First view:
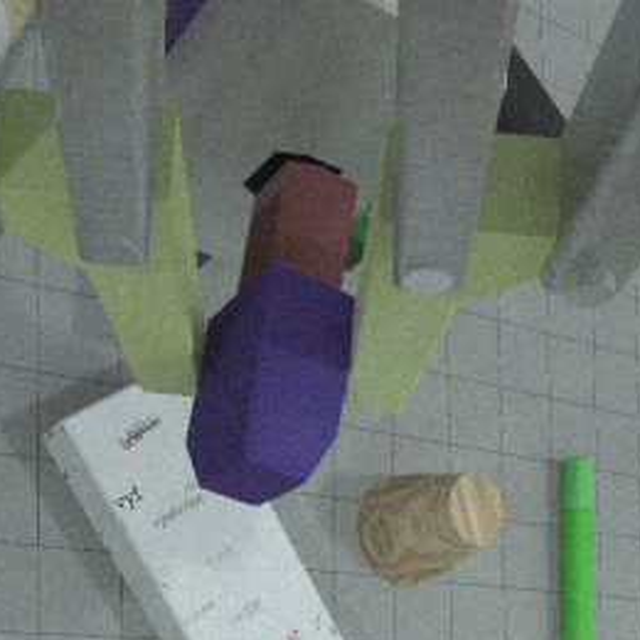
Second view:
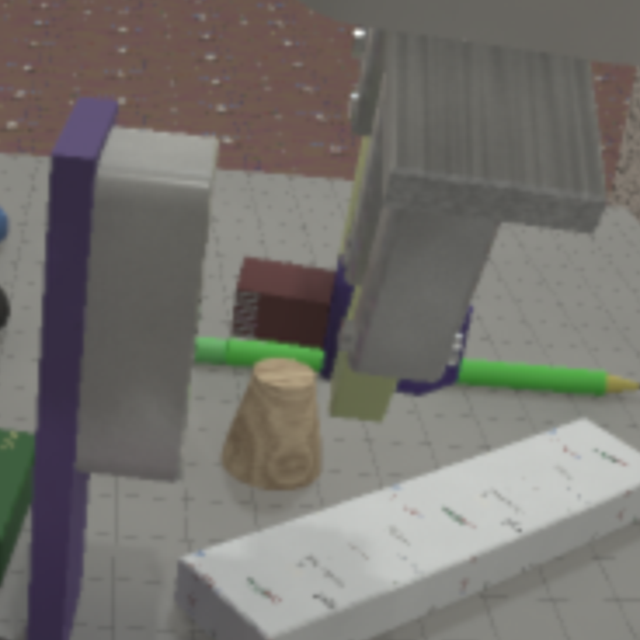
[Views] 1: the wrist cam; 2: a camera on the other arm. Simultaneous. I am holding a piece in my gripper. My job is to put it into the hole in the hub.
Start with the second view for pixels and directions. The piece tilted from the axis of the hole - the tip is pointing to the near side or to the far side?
Far side

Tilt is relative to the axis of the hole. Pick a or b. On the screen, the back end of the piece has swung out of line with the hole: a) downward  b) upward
a

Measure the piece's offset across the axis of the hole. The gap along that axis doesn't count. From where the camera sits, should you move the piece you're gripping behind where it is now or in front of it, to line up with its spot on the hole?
Behind

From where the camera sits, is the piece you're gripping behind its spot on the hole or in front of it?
In front

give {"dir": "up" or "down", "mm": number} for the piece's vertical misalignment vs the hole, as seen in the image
{"dir": "up", "mm": 6.2}

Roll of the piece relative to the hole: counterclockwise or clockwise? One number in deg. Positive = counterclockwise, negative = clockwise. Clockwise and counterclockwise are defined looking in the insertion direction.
2
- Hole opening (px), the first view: (288, 181)
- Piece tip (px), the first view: (302, 193)
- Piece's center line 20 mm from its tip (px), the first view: (277, 335)
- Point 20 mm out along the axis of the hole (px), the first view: (277, 320)
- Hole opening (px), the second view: (197, 331)
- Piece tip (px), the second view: (236, 300)
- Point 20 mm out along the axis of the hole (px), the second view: (309, 344)
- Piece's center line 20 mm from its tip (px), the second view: (350, 318)
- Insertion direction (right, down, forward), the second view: [-0.99, -0.12, 0.04]
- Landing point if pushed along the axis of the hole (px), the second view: (201, 296)
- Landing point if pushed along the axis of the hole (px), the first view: (306, 147)
